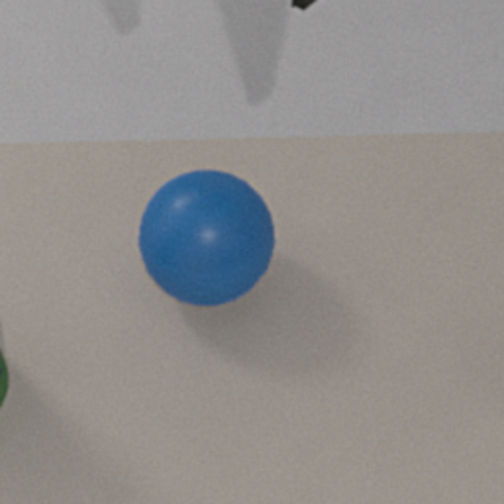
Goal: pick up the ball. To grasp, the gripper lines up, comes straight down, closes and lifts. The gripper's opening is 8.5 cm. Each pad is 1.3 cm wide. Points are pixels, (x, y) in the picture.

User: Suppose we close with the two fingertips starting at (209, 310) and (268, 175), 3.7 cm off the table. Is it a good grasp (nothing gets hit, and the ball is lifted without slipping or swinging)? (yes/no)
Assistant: yes
